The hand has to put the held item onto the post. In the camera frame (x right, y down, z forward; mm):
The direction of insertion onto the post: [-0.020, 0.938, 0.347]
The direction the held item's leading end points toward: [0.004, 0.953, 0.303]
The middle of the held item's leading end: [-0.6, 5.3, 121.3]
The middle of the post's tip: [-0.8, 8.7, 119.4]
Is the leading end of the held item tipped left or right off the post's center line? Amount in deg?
1.4 deg right
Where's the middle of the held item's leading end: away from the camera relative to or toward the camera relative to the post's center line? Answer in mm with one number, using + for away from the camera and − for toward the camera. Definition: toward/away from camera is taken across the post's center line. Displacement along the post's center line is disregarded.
+3.0
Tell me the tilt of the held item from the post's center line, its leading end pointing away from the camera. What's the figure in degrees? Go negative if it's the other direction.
-2.7
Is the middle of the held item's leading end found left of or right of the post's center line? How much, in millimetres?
0.1 mm right
